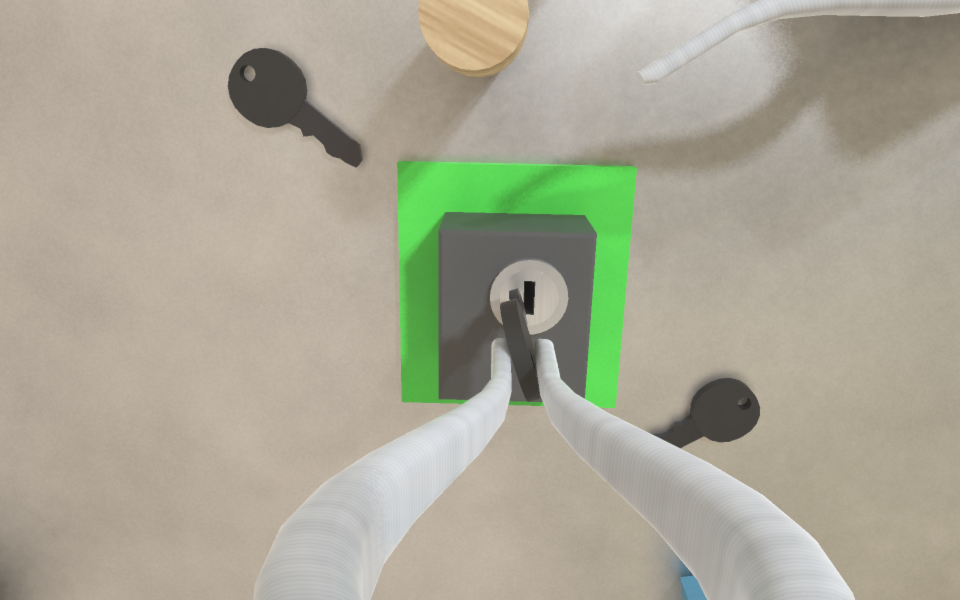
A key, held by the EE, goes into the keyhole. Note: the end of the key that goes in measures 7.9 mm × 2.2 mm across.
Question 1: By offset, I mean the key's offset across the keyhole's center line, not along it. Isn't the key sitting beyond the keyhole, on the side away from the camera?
No
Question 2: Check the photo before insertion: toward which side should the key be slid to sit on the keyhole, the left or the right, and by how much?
The right, 2.7 mm
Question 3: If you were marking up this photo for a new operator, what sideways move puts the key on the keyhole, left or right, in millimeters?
Right, 2.7 mm
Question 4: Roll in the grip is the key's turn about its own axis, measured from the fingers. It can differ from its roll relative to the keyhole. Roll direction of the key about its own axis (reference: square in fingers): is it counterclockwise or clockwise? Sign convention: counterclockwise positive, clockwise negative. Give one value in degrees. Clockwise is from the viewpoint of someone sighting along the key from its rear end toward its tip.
18.5
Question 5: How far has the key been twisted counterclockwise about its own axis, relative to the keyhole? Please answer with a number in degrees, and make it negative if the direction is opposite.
18.5
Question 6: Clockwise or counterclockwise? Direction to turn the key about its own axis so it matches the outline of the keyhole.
clockwise
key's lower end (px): [517, 301]
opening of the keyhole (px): [529, 298]
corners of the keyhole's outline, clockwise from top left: [524, 281], [535, 281], [533, 314], [522, 314]
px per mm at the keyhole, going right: 4.2
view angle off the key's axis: 18.1 deg
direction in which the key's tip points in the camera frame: [0.02, -0.31, 0.95]
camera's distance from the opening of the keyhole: 16.1 cm
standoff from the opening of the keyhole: 5.1 mm
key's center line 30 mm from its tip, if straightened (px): [522, 350]
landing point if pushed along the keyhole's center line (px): [517, 294]
